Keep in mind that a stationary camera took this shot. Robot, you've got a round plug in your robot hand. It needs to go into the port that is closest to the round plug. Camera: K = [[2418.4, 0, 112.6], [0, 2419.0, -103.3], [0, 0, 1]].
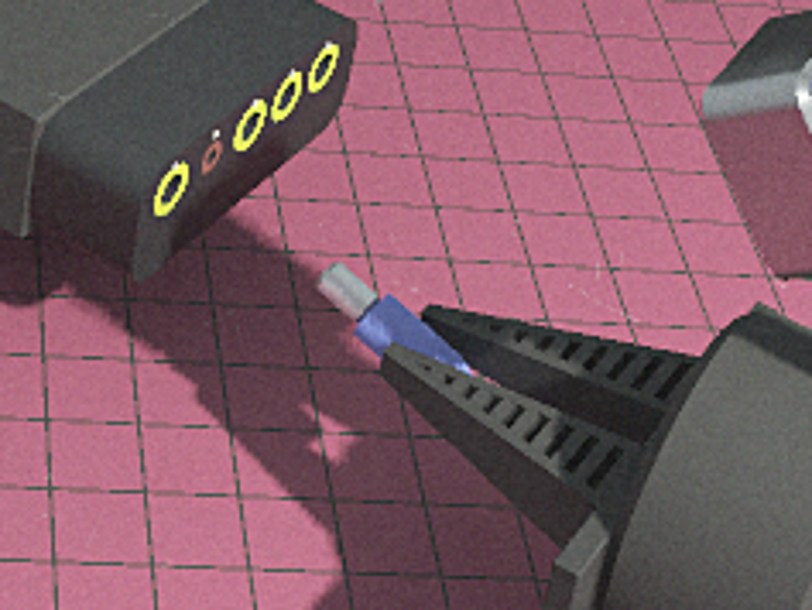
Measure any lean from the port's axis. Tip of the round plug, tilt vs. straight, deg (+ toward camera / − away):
13°
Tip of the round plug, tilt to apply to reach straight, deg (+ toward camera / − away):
-13°
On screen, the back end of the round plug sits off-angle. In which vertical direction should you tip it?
Up
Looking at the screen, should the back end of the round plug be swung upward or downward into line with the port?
upward
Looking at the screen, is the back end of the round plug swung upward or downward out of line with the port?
downward
